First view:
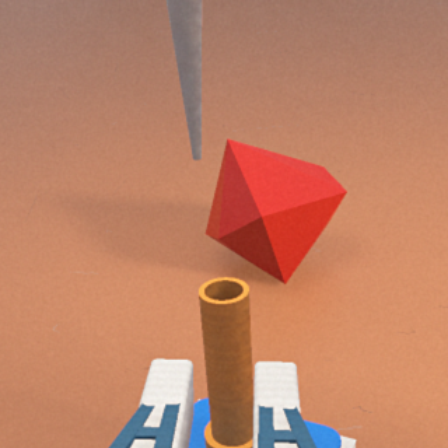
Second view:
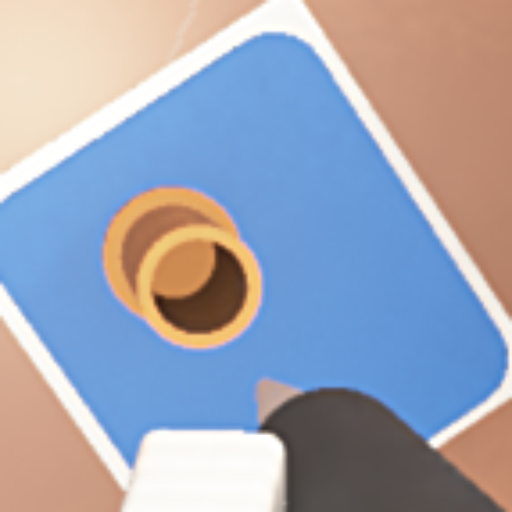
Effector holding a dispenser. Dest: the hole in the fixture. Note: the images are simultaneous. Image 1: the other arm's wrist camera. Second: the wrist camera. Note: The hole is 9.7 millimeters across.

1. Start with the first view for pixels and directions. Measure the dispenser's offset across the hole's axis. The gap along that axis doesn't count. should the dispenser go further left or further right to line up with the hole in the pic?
further right
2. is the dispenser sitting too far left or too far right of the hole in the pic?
too far left
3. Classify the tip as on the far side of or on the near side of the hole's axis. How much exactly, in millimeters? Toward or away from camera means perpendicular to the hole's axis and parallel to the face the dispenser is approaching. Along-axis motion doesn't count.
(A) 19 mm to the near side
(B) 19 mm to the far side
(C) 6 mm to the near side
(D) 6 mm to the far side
C
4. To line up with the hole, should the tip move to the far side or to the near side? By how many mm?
6 mm to the far side
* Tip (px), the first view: (197, 158)
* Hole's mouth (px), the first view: (223, 290)
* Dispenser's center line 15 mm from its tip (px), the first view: (191, 84)
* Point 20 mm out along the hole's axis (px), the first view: (218, 214)
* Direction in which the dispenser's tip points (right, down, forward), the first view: [0.04, 0.82, 0.57]
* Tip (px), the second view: (266, 389)
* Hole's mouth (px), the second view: (199, 287)
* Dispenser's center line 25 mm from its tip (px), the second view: (297, 428)
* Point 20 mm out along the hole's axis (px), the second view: (214, 304)
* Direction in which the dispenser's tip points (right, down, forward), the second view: [-0.18, -0.11, 0.98]
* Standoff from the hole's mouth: 36 mm
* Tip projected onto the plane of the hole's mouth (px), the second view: (232, 346)
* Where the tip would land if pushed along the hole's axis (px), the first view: (209, 303)
